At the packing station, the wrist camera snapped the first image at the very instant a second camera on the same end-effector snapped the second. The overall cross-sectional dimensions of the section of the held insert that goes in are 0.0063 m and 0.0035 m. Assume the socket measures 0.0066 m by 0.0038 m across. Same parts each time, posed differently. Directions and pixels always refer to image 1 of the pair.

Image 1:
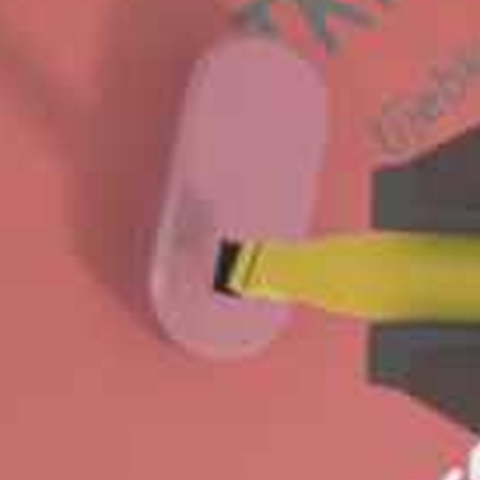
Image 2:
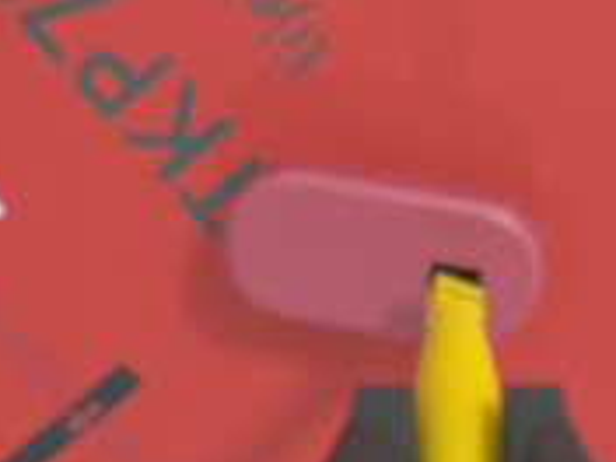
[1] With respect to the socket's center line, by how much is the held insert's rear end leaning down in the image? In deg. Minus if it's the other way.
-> 0.0

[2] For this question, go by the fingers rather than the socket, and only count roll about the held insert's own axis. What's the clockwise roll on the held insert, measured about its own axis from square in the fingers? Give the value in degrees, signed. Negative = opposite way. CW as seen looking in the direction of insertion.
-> 21.5

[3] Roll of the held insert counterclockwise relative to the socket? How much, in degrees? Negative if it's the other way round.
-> -10.7

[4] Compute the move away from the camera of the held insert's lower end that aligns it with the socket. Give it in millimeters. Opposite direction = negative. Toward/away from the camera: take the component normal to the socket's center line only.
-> -0.1
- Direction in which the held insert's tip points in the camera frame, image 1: [-0.48, -0.03, 0.88]
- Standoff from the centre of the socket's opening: 4.4 mm

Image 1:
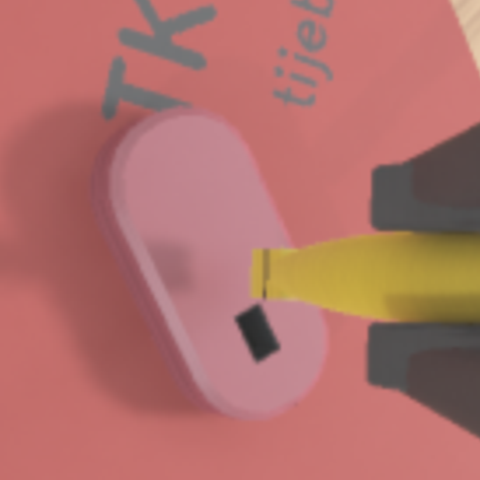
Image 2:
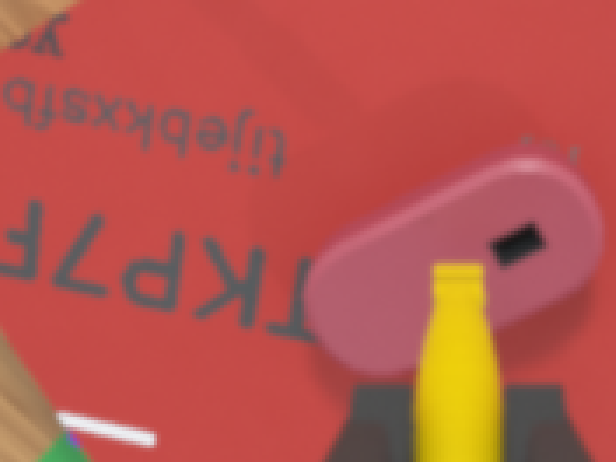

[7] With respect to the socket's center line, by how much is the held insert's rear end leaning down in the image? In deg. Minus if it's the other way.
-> 1.7

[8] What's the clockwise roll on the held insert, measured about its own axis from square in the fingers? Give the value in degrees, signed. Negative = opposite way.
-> 0.0

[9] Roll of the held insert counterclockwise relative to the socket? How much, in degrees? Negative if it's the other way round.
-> -28.4

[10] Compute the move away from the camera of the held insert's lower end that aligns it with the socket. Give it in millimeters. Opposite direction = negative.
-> 2.3
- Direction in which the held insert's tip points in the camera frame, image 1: [-0.43, -0.02, 0.90]
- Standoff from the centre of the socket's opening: 5.8 mm

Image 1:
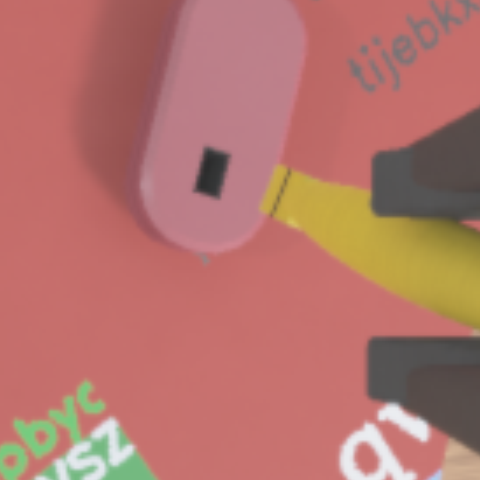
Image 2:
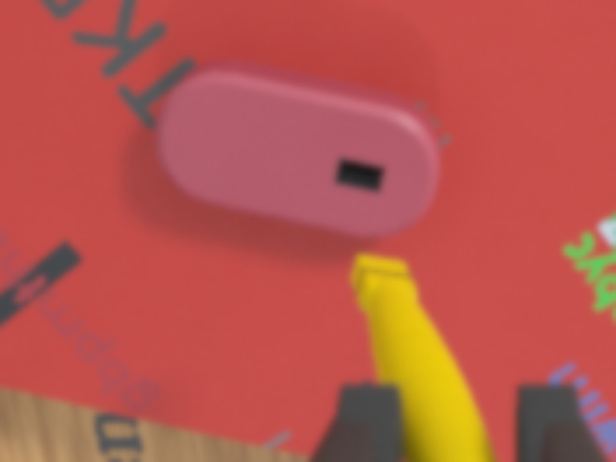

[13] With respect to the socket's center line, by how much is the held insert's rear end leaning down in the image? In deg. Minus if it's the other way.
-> 12.3

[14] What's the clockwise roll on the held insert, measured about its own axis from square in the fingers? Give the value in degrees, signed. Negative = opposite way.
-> 16.6

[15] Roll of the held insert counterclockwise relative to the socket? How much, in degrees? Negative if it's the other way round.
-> -3.0

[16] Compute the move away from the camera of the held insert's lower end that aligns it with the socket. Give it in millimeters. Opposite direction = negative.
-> 3.3
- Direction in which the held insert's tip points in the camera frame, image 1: [-0.38, -0.24, 0.90]
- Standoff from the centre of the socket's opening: 28.6 mm

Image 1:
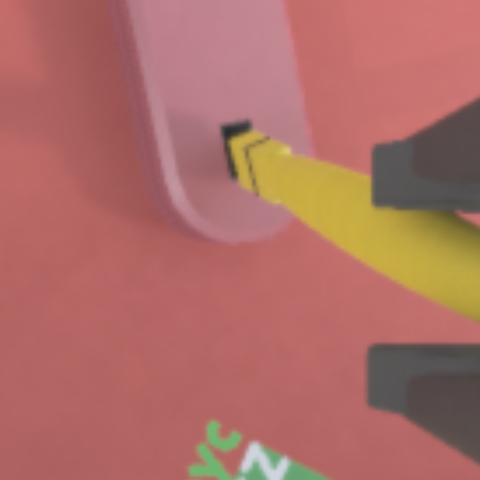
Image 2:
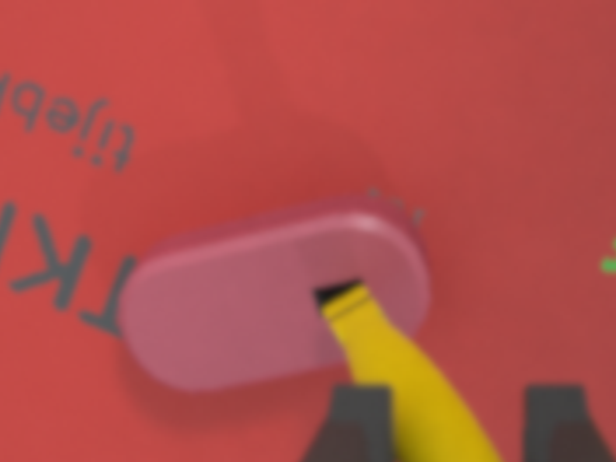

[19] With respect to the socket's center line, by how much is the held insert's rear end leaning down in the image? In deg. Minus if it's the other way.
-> 18.3

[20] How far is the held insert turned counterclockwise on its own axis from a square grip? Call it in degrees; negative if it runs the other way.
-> 26.0

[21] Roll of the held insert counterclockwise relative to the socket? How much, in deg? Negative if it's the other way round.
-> 11.1

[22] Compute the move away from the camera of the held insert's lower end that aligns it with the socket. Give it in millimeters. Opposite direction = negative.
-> 0.5
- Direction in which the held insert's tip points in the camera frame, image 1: [-0.48, -0.32, 0.82]
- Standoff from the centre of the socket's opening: 2.4 mm
